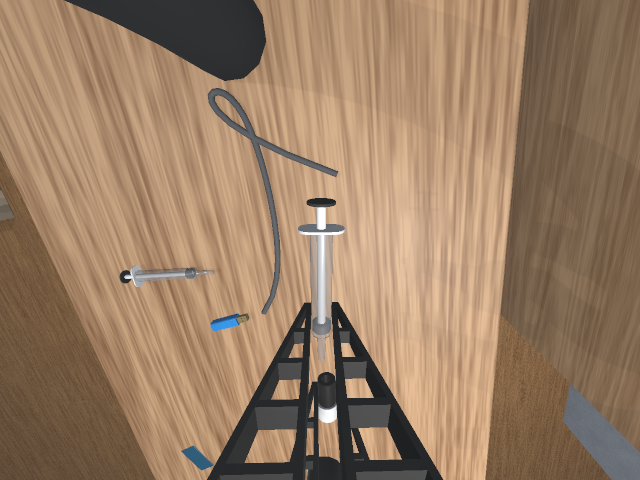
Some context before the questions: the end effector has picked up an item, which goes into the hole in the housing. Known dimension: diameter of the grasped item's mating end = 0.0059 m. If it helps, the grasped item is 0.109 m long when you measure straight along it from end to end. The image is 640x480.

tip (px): (321, 358)
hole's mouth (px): (326, 378)
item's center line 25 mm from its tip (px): (321, 328)
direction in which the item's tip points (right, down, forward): [0.00, 0.93, 0.38]
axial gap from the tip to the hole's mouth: 22 mm
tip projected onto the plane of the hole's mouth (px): (322, 383)
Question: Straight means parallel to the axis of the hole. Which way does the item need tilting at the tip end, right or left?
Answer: Right
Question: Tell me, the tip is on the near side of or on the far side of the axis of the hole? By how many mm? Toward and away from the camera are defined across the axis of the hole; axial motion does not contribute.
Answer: near side, 4 mm
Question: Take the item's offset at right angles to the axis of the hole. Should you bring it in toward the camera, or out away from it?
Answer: Out away from it
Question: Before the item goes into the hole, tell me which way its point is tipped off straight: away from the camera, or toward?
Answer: Away
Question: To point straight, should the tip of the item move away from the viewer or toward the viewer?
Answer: toward
